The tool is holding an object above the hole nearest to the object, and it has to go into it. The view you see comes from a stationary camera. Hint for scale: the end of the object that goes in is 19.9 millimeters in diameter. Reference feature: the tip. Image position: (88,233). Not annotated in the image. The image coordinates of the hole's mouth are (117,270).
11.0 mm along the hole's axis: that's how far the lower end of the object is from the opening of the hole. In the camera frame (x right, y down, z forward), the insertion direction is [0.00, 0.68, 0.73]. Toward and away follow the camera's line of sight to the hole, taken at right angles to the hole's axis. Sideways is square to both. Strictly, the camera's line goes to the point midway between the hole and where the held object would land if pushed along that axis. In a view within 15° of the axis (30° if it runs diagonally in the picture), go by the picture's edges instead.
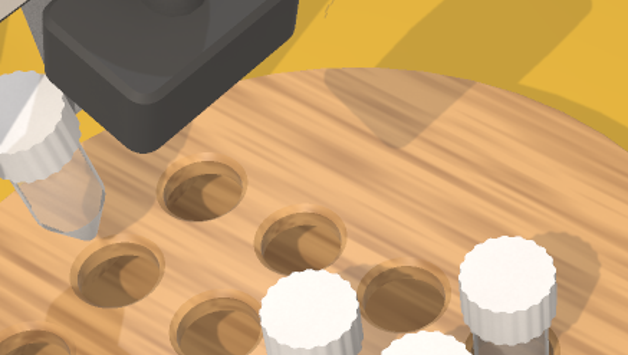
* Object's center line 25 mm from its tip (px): (60,186)
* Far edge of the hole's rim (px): (108,240)
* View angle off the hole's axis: 39.7°
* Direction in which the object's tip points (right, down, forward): [0.09, 0.55, 0.83]
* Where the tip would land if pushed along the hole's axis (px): (95,257)
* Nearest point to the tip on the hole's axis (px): (110,245)
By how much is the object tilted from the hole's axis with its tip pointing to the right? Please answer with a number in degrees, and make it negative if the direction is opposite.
8.1
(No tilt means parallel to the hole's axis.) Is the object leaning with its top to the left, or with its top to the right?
Top to the left
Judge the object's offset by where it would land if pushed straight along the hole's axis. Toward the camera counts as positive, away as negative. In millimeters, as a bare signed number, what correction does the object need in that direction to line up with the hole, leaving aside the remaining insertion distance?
7
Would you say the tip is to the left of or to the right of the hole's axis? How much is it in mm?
Left, 5 mm
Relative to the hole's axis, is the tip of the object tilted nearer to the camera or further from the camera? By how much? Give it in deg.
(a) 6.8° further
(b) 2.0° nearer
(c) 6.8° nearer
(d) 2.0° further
a
